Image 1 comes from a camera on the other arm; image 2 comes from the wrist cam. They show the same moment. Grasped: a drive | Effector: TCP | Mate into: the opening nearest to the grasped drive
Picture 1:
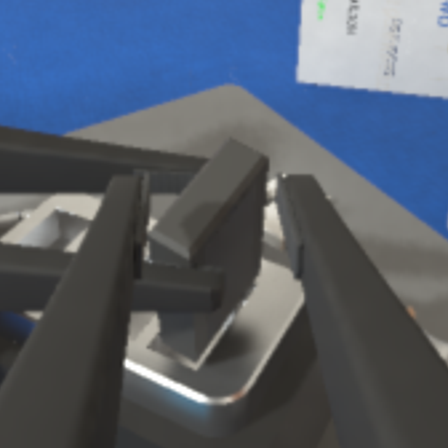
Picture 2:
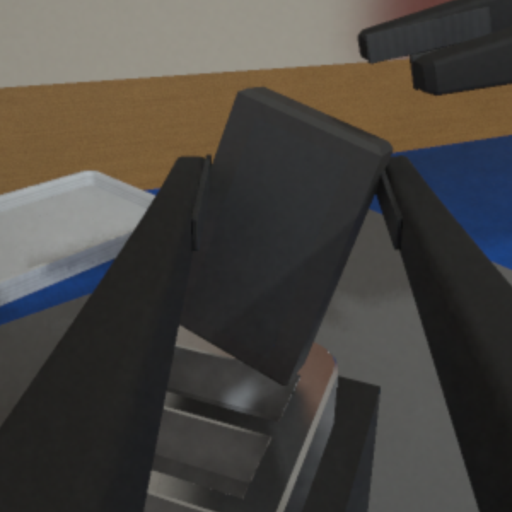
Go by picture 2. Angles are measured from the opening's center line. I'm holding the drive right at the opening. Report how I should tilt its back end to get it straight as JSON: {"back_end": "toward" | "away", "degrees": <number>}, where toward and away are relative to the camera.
{"back_end": "toward", "degrees": 2}

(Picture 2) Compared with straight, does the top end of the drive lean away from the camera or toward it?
away

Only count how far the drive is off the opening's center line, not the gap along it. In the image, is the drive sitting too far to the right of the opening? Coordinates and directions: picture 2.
Yes

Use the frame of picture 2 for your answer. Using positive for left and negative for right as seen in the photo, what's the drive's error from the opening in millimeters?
-4.5 mm

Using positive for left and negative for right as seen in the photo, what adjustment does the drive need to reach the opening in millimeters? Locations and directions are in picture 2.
+4.5 mm

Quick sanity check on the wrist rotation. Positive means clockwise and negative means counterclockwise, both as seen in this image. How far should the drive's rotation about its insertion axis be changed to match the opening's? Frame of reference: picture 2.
-5°

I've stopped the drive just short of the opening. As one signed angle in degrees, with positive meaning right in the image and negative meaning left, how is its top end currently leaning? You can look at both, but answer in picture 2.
17°

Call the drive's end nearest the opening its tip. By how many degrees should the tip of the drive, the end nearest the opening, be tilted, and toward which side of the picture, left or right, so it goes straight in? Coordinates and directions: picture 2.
17° to the right

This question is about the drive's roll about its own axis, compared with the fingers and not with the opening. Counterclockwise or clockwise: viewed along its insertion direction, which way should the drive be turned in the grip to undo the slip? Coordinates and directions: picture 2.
It should be turned counterclockwise in the grip.

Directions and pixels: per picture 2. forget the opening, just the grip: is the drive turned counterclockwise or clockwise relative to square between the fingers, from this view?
clockwise

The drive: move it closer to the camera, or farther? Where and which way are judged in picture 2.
Closer

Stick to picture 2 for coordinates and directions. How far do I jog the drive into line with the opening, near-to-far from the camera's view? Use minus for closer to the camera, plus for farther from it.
-2.9 mm
